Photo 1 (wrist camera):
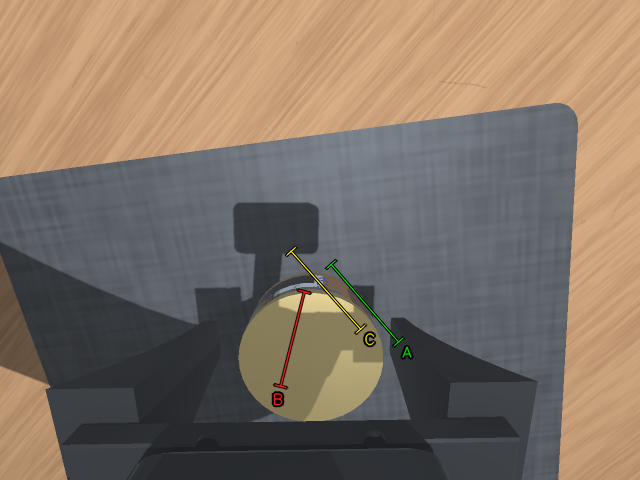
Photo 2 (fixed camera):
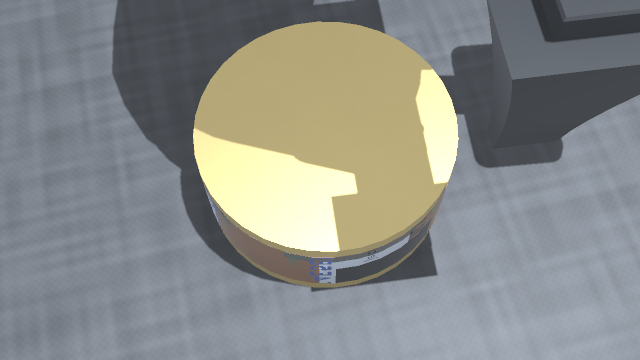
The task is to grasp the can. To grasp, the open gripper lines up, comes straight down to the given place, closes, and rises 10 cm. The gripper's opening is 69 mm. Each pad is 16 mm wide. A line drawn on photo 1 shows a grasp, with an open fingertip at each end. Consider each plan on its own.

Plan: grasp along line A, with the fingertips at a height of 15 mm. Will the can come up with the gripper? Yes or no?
No

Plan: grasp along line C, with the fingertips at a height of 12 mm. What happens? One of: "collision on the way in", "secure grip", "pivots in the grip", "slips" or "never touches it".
collision on the way in
